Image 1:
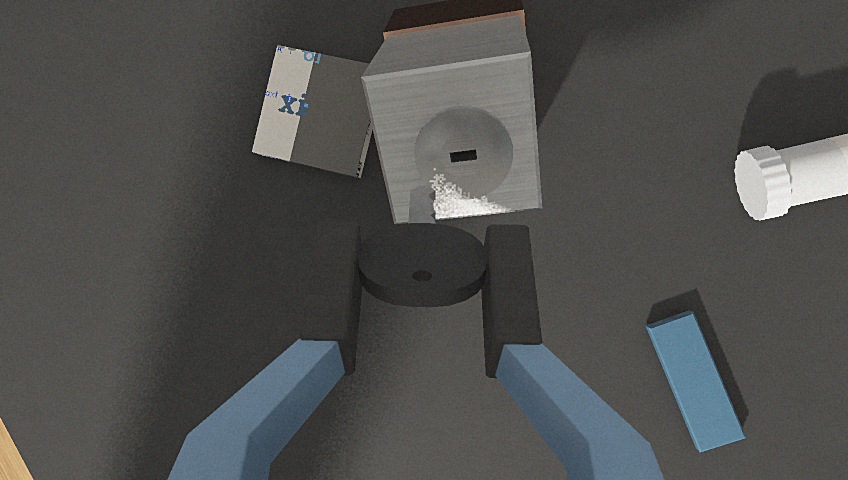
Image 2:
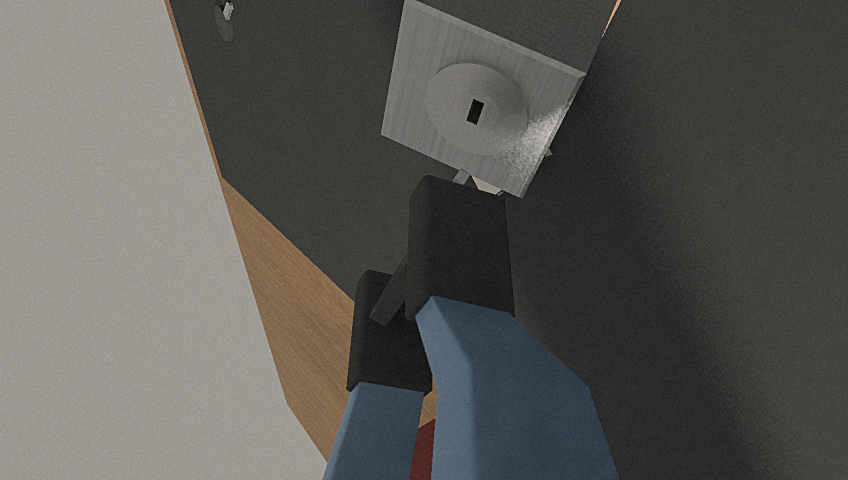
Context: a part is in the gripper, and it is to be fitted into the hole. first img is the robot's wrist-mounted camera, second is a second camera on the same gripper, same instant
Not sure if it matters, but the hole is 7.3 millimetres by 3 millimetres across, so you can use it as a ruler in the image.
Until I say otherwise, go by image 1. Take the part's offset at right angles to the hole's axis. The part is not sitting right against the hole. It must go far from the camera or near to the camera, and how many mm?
Near to the camera, by 7 mm.
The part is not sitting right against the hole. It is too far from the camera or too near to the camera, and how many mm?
Too far from the camera, by 7 mm.
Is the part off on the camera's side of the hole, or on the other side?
the other side
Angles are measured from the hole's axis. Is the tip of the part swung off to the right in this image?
No.
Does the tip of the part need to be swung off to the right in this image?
Yes.
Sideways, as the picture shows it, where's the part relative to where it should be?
Too far left
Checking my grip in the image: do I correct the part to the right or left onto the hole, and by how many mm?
Right, 9 mm
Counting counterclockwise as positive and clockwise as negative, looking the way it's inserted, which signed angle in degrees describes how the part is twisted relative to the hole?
-11°
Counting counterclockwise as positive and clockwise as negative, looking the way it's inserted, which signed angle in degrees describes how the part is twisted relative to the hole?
-11°
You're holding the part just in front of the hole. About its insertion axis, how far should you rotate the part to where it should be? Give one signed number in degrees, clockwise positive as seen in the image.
-11°
